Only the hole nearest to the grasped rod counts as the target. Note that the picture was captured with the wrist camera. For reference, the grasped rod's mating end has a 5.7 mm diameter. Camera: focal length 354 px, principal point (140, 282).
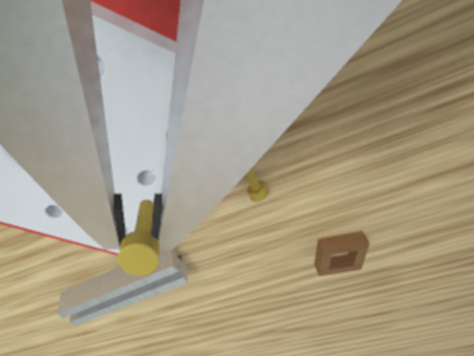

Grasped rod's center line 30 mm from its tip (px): (138, 256)
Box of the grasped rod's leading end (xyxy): [139, 199, 154, 212]
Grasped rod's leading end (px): (146, 206)
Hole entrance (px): (146, 179)

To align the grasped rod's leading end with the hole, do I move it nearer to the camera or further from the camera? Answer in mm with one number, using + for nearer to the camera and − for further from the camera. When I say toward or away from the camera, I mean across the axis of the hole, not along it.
-1.4
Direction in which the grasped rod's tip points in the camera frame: [0.09, -0.67, 0.74]
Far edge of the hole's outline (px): (146, 186)
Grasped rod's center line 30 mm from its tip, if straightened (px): (147, 268)
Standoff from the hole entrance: 18.5 mm
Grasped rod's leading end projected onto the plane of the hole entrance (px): (146, 176)

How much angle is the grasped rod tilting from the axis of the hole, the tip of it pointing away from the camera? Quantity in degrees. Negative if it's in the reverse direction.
9

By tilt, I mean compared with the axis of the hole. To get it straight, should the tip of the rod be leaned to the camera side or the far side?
Lean it 9° to the camera side.
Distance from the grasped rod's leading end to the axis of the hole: 1.4 mm
